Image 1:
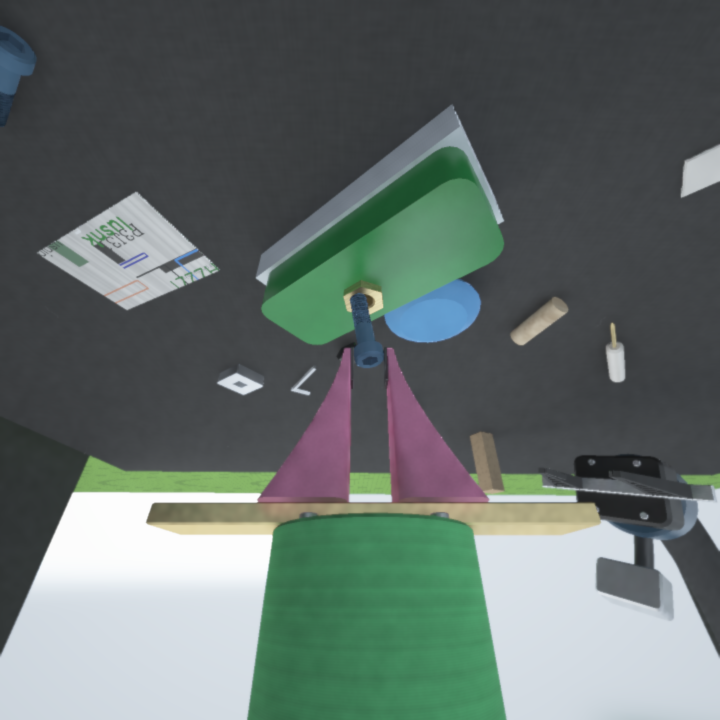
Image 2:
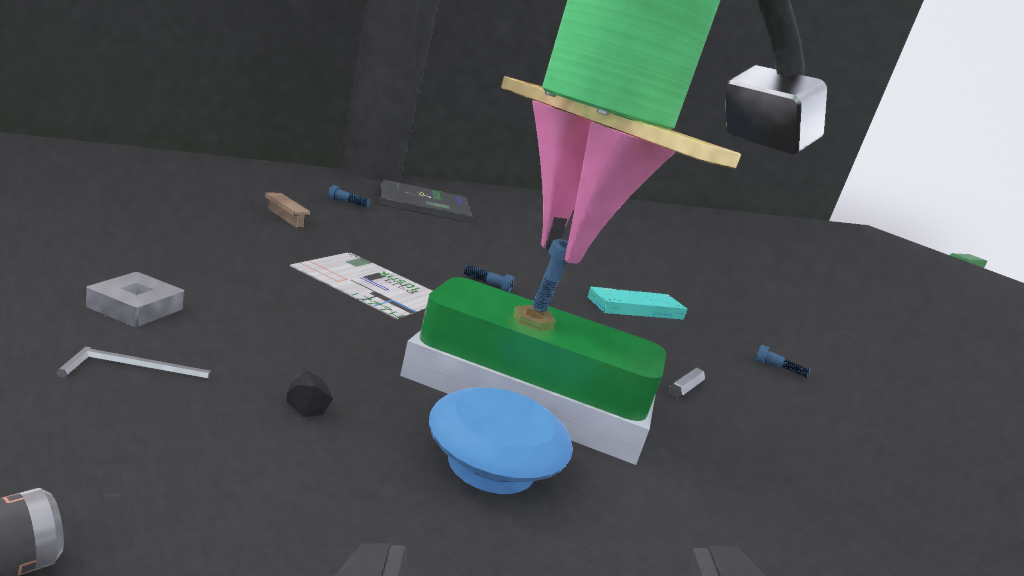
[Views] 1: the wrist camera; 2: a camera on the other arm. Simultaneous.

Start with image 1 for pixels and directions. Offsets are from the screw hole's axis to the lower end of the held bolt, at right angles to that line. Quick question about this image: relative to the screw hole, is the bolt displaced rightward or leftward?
It's displaced leftward.
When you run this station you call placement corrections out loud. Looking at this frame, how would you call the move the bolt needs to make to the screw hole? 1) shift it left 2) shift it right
2
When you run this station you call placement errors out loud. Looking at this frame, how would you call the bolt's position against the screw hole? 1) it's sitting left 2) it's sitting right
1
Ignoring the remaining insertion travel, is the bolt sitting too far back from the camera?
No.
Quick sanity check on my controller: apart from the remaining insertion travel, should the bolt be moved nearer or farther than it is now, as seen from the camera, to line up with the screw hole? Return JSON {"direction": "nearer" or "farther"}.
{"direction": "farther"}
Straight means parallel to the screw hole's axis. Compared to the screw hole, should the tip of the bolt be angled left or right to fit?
Right.
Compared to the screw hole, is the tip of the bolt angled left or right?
Left.
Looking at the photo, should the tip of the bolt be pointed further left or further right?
It should be pointed further right.
